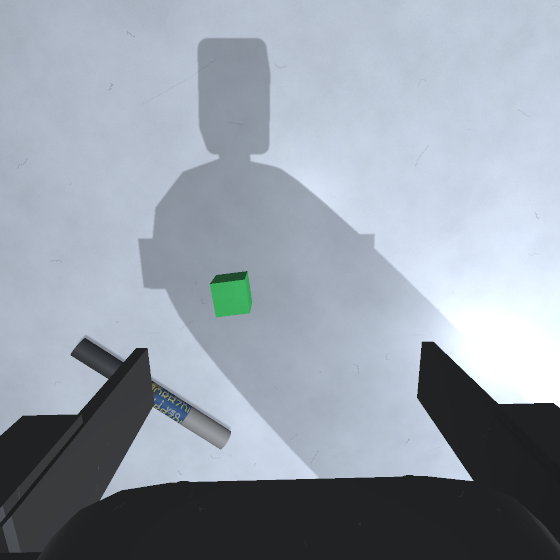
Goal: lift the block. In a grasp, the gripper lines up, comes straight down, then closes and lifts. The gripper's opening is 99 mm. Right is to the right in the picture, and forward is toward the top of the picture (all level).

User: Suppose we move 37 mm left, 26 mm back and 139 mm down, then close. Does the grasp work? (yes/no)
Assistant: yes

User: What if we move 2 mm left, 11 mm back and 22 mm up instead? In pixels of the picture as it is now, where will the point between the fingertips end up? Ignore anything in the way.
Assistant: (281, 437)

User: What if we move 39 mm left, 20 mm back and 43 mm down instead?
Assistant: (206, 364)

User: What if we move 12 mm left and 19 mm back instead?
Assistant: (252, 416)

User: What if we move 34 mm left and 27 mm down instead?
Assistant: (206, 341)

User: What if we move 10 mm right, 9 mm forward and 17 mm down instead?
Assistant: (308, 331)

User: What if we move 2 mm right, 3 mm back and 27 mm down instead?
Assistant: (287, 346)

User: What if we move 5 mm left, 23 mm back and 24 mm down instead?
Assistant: (273, 392)

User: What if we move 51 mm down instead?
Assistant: (282, 322)
